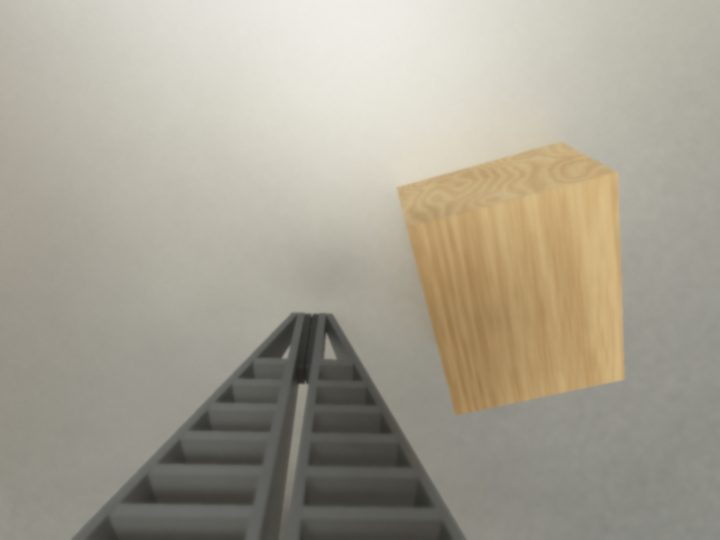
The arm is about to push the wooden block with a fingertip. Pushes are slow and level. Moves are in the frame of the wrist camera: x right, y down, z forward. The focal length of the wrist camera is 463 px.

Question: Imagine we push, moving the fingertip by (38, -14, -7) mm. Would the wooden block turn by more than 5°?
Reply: Yes.

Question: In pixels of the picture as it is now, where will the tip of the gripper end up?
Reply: (466, 266)

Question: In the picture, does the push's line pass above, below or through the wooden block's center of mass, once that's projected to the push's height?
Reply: Above it
